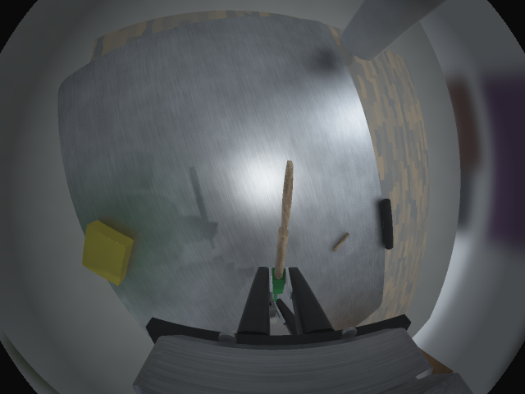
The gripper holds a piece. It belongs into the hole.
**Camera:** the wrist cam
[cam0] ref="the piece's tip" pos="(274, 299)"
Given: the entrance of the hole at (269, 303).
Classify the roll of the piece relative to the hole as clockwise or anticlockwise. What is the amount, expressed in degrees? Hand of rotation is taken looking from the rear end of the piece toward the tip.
Can't tell exactly from this view: probably between 39° clockwise and 5° anticlockwise. I'd look again from closer, or from another side.
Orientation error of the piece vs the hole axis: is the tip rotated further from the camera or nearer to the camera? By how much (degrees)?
0°
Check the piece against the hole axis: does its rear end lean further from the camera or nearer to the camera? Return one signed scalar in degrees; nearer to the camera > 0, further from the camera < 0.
0
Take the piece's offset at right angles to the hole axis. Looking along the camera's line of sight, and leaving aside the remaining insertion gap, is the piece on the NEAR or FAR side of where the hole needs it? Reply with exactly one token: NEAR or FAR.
NEAR
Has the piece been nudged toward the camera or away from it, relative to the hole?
Toward it
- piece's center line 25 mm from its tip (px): (278, 275)
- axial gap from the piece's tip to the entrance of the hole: 0.0119 m
